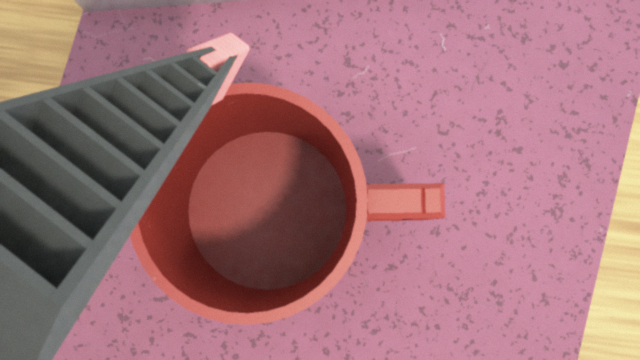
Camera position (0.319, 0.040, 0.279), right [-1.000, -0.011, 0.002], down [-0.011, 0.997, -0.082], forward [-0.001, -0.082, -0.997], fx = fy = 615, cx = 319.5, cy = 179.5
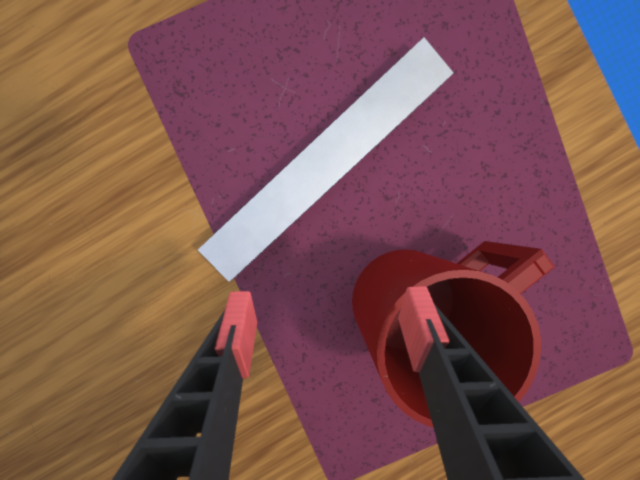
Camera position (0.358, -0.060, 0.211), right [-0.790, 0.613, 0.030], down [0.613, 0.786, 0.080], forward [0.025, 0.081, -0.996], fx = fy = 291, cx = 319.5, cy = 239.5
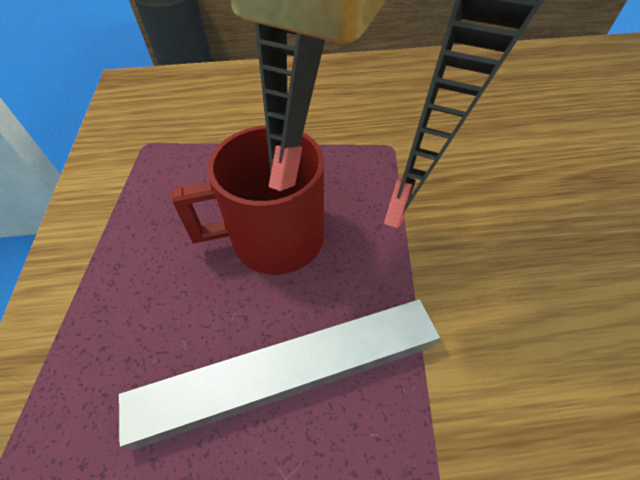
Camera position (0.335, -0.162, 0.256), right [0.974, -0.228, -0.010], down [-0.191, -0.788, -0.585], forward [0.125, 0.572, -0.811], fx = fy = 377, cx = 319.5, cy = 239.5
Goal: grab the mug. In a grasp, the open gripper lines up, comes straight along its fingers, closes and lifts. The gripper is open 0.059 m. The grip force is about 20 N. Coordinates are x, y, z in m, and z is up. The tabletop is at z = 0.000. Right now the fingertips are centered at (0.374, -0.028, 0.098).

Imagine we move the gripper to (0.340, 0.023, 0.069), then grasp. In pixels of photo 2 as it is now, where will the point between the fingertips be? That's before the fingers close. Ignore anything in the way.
(439, 325)

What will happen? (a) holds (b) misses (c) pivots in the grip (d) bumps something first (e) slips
d
